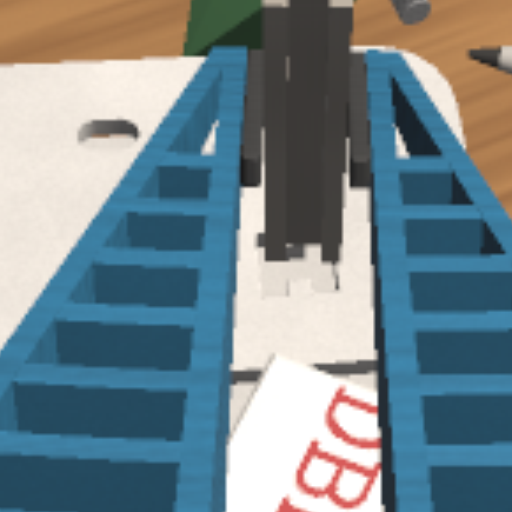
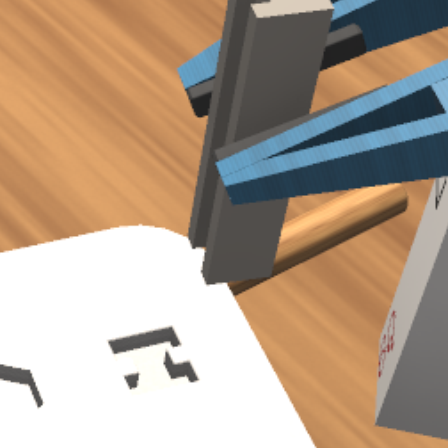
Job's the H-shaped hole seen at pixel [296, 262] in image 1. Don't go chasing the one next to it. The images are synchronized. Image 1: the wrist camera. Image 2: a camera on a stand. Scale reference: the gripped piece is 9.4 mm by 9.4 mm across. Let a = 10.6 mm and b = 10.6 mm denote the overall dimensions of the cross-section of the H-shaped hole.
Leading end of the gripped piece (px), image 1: (303, 231)
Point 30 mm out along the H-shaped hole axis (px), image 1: (296, 139)
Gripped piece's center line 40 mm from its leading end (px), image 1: (307, 34)
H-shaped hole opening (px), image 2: (153, 360)
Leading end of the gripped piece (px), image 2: (228, 256)
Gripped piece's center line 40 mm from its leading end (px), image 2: (270, 50)
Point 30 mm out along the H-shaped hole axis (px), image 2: (176, 231)
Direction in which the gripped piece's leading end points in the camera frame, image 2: [0.05, 0.69, 0.73]
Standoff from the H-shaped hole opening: 0.0219 m
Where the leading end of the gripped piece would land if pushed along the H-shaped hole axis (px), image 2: (208, 347)
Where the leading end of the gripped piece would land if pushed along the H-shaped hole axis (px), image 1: (302, 316)
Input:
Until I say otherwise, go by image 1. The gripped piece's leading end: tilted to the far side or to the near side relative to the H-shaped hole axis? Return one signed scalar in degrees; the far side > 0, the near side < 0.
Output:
-1
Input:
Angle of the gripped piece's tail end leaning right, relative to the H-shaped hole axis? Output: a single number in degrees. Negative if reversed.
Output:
0
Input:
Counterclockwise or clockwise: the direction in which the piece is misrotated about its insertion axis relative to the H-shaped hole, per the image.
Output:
clockwise
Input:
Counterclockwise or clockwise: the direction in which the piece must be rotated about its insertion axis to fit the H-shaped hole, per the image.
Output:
counterclockwise
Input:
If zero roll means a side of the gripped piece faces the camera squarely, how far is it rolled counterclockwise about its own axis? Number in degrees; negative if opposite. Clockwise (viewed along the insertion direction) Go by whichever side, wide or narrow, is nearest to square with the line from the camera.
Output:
0
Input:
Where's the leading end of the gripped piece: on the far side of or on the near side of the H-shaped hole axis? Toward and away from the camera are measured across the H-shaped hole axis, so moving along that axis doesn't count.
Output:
Near side
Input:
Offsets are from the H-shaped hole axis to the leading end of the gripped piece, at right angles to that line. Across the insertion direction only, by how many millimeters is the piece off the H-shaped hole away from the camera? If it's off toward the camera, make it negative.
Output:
-8.9 mm
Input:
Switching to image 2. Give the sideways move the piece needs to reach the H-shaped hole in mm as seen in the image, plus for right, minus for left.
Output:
-7.7 mm
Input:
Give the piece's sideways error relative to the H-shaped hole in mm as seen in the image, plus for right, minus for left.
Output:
+7.7 mm
